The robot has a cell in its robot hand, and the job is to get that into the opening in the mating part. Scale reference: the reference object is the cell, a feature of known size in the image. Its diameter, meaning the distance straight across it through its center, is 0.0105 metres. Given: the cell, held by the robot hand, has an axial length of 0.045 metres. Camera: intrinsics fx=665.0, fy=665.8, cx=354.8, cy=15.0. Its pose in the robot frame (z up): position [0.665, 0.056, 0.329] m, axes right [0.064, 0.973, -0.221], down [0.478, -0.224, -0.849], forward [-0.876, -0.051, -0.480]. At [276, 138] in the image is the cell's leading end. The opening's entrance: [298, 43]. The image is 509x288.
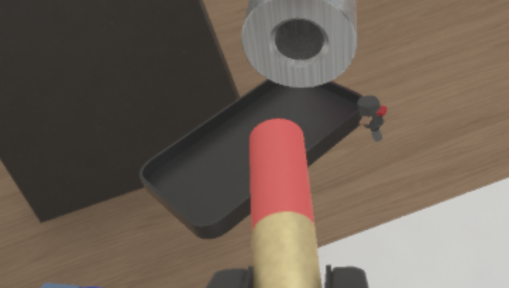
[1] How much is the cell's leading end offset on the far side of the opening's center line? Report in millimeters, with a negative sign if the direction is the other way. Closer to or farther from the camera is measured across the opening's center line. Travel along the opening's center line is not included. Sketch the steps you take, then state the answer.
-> Leading end at [276, 138], opening at [298, 43]
Gap along the axis ≈ 27.9 mm
Pushed straight in, it lands at [287, 53]
Its miss has a component of 11.5 px away from the camera
Scale that way ≈ 3.55 px/mm
Offset = 11.5 / 3.55 = 3.2 mm
Final answer: 3.2
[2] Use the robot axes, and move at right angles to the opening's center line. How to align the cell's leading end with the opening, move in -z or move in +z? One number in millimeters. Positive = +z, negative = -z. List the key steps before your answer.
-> Move right ≈ 2.2 mm, along [0.05, 0.93, -0.36]
Move away from the camera ≈ -3.2 mm, along [-0.08, -0.36, -0.93]
z: 2.2 × -0.36 + -3.2 × -0.93 = 2.2 mm
Final answer: 2.2
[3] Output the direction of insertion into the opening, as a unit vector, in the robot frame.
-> [-1.00, 0.07, 0.06]
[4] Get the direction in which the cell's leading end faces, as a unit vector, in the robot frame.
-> [-0.99, -0.07, 0.09]
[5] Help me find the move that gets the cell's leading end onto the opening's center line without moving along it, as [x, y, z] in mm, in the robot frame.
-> [0.4, 3.3, 2.2]
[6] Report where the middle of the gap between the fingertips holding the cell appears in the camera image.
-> [290, 277]
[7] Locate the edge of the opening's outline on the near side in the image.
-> [301, 22]
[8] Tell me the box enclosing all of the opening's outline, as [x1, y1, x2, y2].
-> [274, 22, 323, 63]
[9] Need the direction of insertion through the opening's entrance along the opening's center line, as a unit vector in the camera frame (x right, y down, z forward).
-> [-0.01, -0.54, 0.84]
